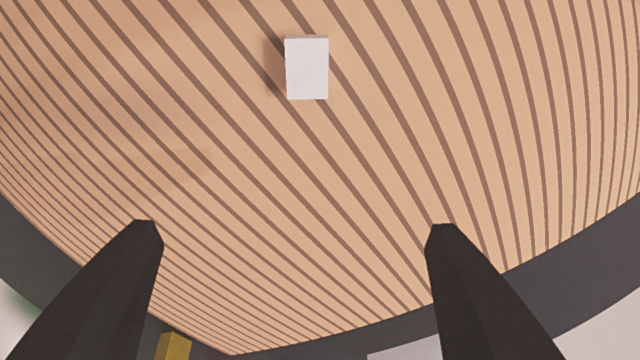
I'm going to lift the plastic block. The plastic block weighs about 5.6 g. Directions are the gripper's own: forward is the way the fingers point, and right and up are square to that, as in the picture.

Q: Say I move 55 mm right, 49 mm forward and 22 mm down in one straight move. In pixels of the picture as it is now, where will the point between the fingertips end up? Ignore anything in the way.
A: [407, 192]

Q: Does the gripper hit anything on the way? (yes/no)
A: no
